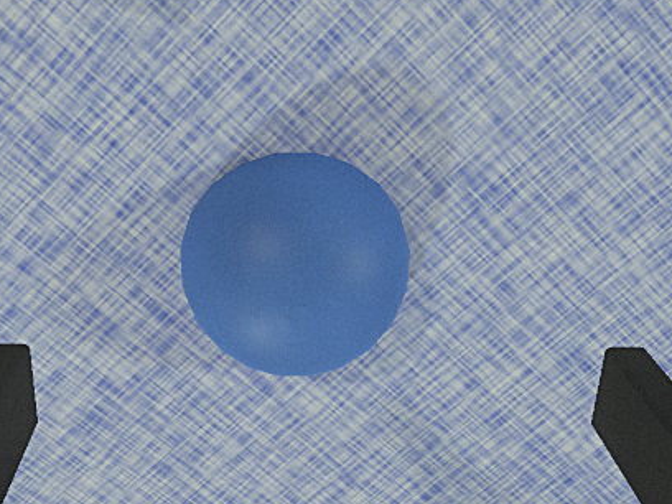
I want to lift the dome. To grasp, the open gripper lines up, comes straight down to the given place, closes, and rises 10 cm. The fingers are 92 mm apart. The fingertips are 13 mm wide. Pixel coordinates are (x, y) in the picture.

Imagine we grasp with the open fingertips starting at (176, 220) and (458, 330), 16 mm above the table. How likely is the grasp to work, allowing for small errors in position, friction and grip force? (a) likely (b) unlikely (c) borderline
c
